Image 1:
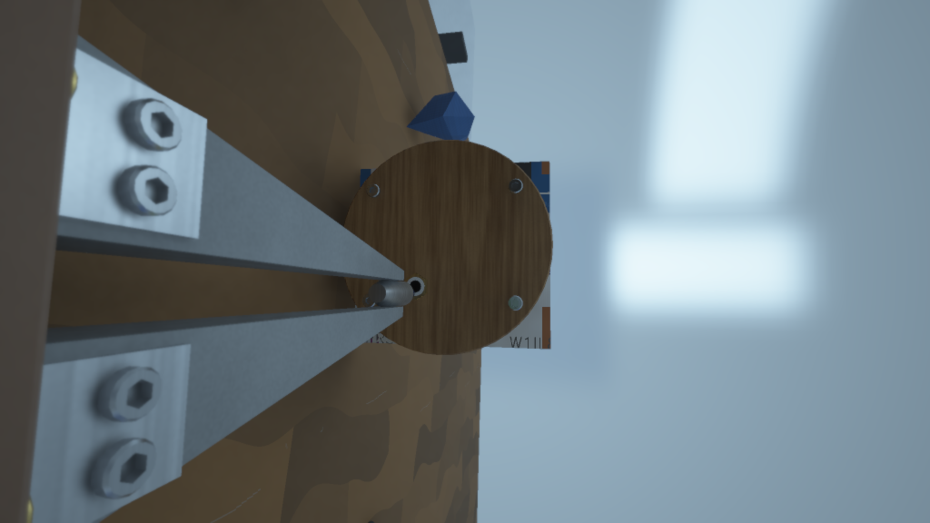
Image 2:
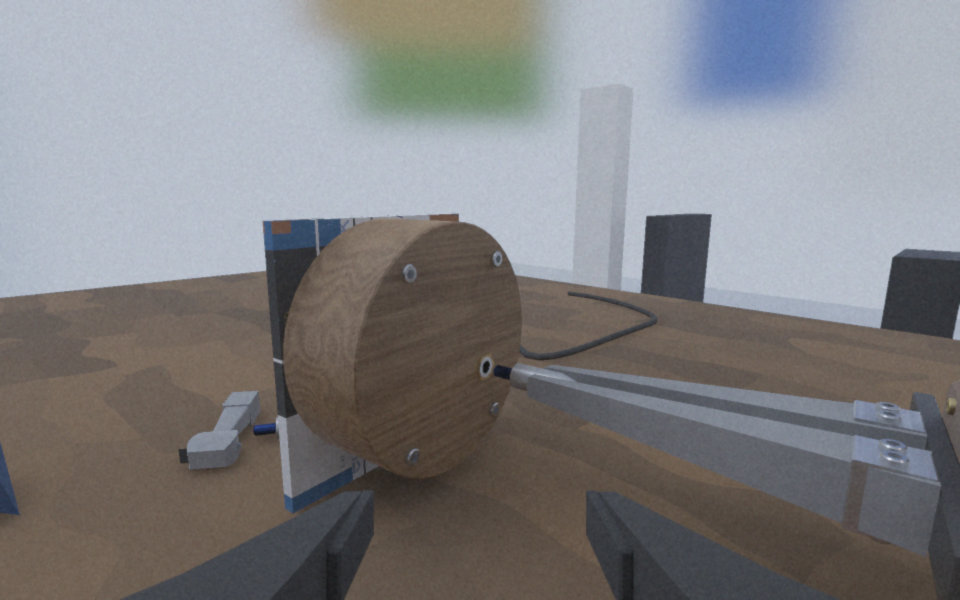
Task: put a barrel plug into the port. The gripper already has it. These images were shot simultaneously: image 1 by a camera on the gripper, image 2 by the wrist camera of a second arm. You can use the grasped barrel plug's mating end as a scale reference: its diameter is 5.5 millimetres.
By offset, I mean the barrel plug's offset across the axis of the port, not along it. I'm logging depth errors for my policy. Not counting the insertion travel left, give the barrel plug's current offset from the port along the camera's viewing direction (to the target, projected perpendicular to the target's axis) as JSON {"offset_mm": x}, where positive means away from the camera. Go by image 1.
{"offset_mm": 1.8}
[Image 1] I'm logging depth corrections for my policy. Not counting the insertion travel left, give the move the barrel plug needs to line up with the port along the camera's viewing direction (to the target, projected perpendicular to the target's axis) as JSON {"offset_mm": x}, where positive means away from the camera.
{"offset_mm": -1.8}
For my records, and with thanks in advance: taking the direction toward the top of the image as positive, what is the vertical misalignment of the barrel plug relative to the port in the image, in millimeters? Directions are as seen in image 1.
-3.5 mm
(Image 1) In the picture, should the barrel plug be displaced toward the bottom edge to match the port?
No
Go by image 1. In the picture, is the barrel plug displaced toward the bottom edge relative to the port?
Yes
